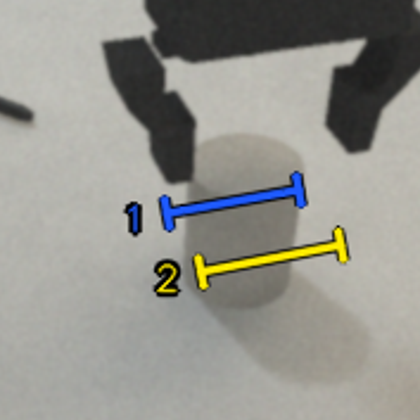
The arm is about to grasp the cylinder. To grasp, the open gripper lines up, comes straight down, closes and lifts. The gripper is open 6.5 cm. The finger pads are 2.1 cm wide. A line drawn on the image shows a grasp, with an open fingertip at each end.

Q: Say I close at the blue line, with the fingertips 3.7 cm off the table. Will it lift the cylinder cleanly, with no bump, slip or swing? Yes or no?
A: Yes
